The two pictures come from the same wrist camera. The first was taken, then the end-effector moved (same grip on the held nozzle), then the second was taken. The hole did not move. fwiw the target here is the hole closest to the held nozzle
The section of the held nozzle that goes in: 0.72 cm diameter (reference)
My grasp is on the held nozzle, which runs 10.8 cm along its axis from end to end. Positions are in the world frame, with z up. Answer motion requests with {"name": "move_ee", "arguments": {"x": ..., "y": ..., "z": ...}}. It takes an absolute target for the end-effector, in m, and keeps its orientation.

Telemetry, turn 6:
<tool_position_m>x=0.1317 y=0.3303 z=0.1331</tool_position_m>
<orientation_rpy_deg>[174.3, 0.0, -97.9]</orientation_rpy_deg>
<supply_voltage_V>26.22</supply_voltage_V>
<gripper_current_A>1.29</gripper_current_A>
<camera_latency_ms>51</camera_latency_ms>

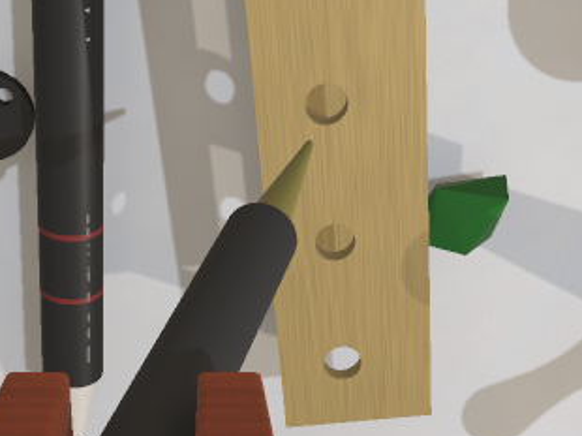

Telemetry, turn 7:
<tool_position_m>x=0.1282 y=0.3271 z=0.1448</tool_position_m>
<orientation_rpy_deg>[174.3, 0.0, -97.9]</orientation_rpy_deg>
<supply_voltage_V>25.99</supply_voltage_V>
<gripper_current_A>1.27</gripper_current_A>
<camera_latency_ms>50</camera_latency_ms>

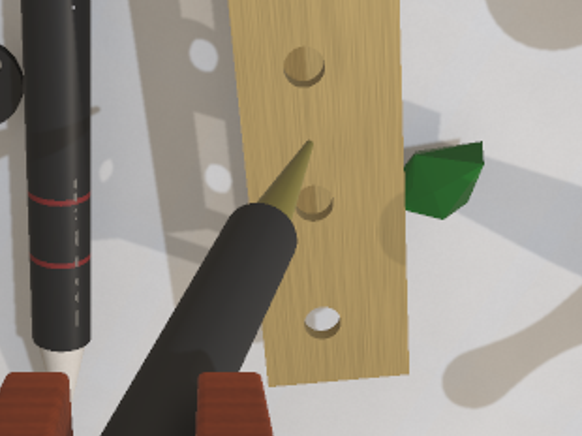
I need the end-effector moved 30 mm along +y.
{"name": "move_ee", "arguments": {"x": 0.1282, "y": 0.3571, "z": 0.1448}}
